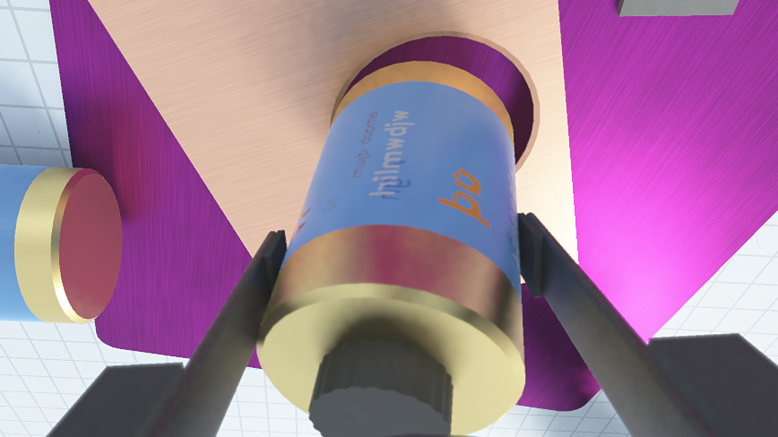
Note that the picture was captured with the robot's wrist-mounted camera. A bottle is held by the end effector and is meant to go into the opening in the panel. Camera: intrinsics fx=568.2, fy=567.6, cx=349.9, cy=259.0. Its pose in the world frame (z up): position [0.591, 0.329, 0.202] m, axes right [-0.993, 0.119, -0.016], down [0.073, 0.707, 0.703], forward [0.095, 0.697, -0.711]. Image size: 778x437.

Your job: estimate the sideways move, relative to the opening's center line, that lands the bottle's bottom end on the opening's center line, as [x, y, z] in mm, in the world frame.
[-5.3, 1.1, 0.0]
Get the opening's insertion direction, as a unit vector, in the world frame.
[0.00, 0.00, -1.00]
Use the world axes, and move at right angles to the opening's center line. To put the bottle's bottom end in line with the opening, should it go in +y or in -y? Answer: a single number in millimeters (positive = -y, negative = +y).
-1.1
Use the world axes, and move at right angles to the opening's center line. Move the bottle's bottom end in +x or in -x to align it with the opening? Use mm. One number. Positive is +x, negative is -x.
-5.3
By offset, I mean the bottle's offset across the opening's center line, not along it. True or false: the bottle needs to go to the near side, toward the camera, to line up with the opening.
False
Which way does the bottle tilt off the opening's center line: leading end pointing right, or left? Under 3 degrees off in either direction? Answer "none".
Right
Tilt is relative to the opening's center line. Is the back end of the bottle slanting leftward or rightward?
It slants leftward.
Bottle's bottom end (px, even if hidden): (420, 143)
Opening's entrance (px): (433, 133)
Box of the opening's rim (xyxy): [335, 37, 534, 209]
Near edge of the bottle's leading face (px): (408, 64)
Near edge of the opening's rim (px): (420, 39)
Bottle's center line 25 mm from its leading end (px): (413, 186)
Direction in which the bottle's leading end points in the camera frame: [0.17, -0.71, 0.68]
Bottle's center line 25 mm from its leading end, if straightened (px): (425, 186)
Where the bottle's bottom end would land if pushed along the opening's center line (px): (419, 132)
